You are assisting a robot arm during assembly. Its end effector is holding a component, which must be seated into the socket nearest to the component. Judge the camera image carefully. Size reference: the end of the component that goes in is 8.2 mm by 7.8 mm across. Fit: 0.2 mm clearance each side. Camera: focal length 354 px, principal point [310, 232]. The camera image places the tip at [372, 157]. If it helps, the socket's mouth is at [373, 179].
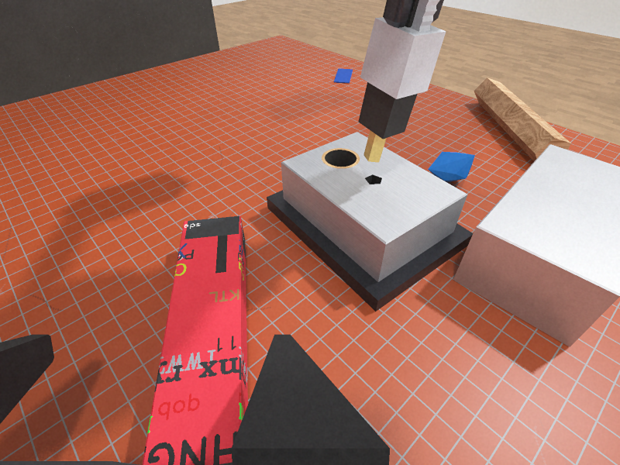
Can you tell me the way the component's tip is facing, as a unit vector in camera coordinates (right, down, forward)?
[-0.11, 0.69, 0.71]
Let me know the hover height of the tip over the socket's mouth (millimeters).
11.7 mm
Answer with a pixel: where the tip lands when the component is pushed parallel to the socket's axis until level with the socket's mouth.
[369, 178]
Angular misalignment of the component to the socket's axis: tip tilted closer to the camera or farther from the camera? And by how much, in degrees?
farther, 1 degree
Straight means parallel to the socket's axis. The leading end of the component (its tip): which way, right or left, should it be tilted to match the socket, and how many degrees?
Right, 7°
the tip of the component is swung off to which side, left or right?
left
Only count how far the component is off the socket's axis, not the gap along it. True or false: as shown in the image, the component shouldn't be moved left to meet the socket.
True
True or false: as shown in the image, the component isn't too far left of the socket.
False
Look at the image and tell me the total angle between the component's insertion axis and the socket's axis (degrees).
7 degrees
